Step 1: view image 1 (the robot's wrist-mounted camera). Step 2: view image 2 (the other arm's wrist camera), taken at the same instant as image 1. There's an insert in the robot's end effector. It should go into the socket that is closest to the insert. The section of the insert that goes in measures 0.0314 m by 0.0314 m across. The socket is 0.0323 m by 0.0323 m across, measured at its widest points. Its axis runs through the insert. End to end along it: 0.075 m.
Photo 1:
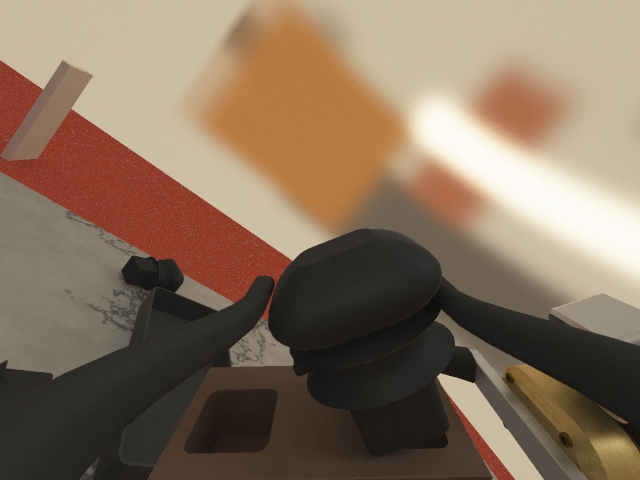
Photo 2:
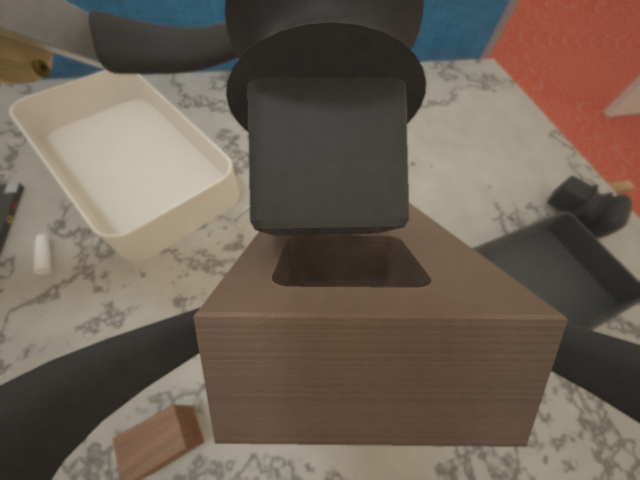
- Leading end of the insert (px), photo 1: (399, 411)
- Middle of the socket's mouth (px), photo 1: (397, 413)
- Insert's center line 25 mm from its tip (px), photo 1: (379, 362)
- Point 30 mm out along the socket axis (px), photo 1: (400, 351)
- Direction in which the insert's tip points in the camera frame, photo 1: [0.36, 0.90, 0.26]
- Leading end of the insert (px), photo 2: (327, 231)
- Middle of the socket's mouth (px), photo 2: (347, 255)
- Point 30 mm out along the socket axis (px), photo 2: (351, 121)
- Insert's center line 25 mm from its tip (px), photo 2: (325, 127)
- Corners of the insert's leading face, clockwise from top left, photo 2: (250, 229), (410, 226), (376, 233), (273, 235)
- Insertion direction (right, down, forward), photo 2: [0.00, 0.94, 0.33]
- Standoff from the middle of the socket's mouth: 5.7 mm
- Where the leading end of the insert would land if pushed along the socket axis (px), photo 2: (327, 254)
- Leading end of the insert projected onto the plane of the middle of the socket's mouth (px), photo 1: (398, 423)
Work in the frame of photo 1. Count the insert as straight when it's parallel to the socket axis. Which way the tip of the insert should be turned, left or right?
It should be turned to the left.
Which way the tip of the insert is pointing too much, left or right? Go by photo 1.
It points too much to the right.
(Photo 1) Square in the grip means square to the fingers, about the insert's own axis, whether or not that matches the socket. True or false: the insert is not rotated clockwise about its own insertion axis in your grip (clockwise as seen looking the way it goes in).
True
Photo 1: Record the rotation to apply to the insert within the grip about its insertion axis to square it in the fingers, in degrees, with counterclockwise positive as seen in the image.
-2.9°
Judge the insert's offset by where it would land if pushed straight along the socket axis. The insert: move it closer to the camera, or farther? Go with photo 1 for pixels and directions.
Farther
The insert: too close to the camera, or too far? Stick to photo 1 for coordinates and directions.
Too close
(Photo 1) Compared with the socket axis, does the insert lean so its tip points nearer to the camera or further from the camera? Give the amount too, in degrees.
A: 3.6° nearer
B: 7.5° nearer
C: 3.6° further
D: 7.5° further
D
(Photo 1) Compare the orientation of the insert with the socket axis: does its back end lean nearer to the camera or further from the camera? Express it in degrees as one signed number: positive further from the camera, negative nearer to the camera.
-7.5
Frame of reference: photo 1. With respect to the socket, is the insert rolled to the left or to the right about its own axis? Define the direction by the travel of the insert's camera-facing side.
Right
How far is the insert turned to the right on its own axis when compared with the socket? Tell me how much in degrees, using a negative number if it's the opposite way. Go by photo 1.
2.6
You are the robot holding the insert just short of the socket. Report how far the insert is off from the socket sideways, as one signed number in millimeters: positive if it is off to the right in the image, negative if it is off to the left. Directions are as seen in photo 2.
-4.8 mm
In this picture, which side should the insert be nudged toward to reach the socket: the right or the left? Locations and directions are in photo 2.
It should be nudged toward the right.
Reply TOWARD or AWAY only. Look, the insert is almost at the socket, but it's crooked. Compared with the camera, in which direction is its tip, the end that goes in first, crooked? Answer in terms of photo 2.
TOWARD
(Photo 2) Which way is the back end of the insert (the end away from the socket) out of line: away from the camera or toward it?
Away from the camera
